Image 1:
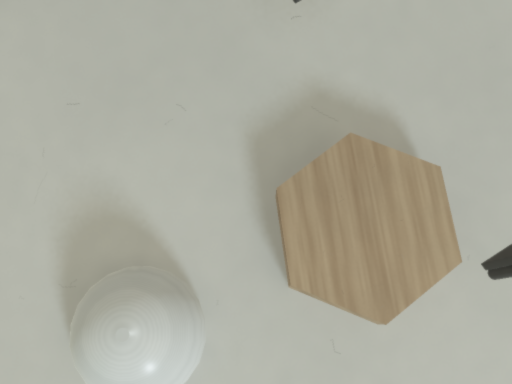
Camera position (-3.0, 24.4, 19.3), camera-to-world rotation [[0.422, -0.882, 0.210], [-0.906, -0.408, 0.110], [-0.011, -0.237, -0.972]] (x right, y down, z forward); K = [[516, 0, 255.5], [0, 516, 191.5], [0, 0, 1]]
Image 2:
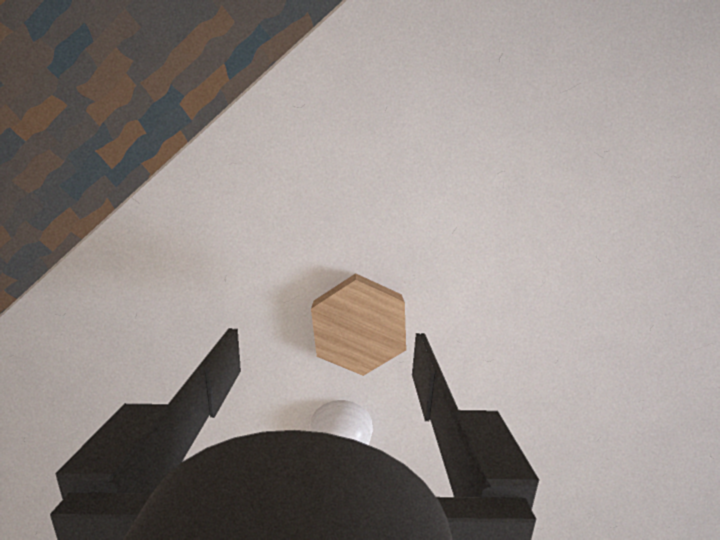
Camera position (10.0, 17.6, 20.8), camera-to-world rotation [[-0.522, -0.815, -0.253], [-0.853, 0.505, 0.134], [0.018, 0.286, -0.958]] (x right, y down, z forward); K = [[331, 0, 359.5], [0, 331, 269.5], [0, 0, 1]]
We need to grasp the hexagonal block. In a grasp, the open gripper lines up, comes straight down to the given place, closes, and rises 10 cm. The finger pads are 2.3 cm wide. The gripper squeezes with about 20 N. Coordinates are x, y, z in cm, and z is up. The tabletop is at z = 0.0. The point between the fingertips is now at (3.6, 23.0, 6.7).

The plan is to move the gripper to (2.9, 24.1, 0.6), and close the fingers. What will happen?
A finger hits the hexagonal block on the way in.
